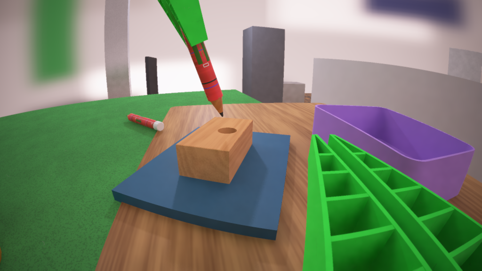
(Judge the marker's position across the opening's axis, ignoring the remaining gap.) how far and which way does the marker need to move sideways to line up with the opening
4 mm right
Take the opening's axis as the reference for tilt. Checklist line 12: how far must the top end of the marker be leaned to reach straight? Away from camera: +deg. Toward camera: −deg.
10°
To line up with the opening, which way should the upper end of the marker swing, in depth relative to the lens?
Away from the lens
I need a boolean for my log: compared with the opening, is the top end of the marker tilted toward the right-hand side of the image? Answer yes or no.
no
